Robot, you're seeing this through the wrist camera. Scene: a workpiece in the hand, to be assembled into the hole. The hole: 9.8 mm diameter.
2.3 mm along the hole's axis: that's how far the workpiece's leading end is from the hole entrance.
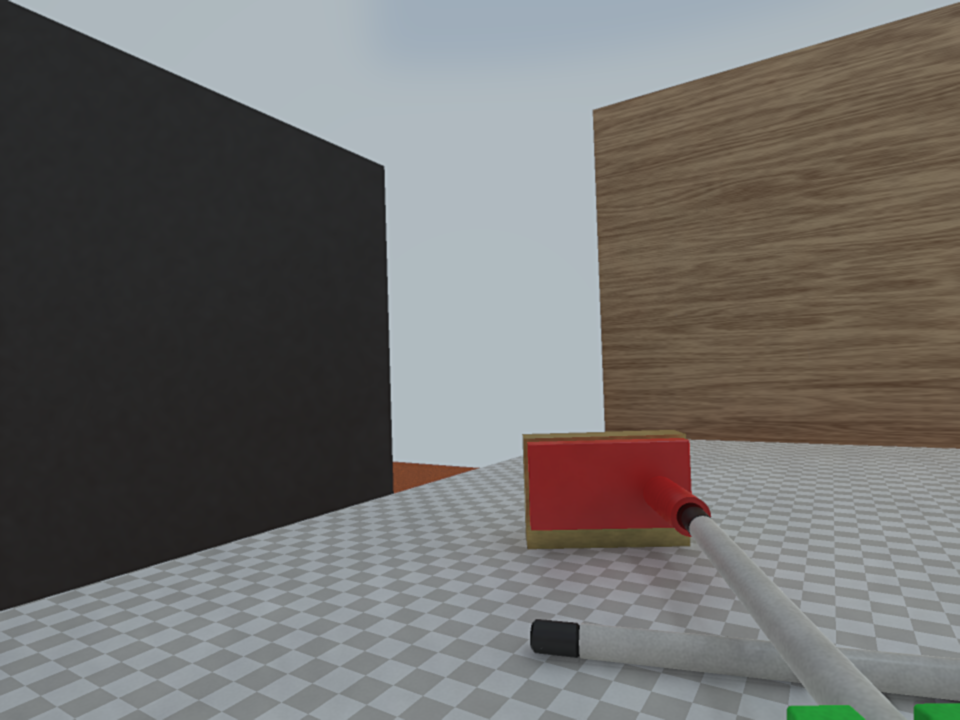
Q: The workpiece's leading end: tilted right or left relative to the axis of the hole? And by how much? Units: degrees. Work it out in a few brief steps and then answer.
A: Leading end at (694, 518)
50 mm back along its center line: (739, 571)
If it were straight, that would be at (762, 571)
The difference has a component of 22.9 px left
At about 4.11 px/mm, that's 22.9 / 4.11 = 5.6 mm
Its back end leans asin(5.6 / 50) = 6° that way, so its leading end points right
Answer: Right, 6°
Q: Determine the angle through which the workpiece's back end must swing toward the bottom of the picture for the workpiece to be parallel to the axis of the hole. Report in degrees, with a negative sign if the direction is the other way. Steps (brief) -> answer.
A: Leading end at (694, 518)
50 mm back along its center line: (739, 571)
If it were straight, that would be at (762, 571)
The difference has a component of 1.1 px toward the bottom of the picture
At about 4.06 px/mm, that's 1.1 / 4.06 = 0.3 mm
Its back end leans asin(0.3 / 50) = 0° that way
Answer: 0
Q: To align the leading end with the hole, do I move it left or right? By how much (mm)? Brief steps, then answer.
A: Leading end at (694, 518), hole at (690, 516)
Gap along the axis ≈ 2.3 mm
Pushed straight in, it lands at (691, 516)
Its miss has a component of 0.7 px right
Scale that way ≈ 2.97 px/mm
Offset = 0.7 / 2.97 = 0.2 mm
Answer: Left, 0.2 mm
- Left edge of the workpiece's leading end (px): (684, 518)
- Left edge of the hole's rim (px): (676, 516)
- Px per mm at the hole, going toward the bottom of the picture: 2.9
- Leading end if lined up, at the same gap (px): (693, 518)
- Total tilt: 6°
